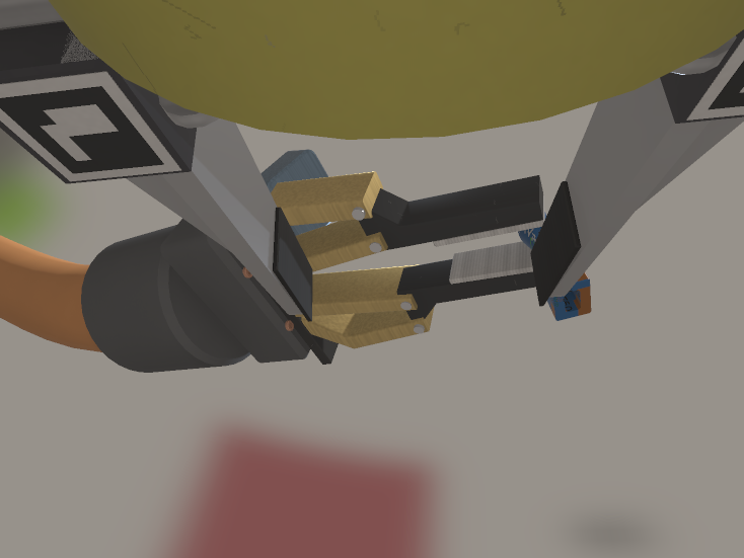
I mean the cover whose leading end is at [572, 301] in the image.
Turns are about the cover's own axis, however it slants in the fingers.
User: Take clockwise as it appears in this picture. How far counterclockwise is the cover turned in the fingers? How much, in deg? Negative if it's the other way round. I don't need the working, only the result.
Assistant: -5
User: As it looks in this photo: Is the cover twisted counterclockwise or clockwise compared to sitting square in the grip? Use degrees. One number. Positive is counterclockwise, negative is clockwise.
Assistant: -5
